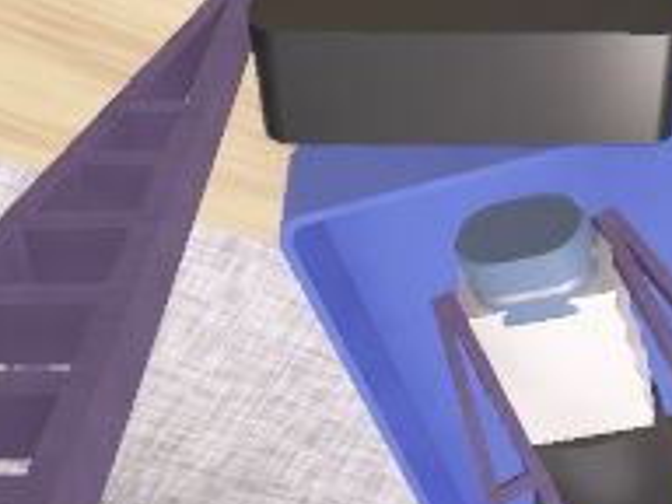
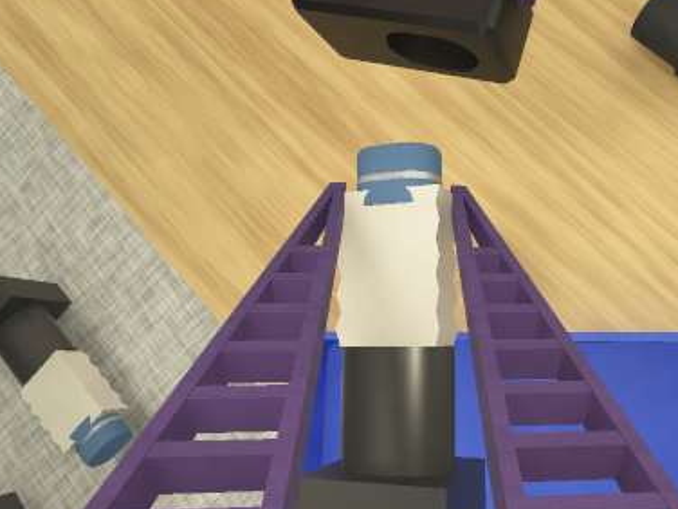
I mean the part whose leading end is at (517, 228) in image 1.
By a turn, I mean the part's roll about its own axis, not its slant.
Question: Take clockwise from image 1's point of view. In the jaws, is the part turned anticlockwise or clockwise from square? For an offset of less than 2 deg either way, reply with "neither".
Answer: clockwise
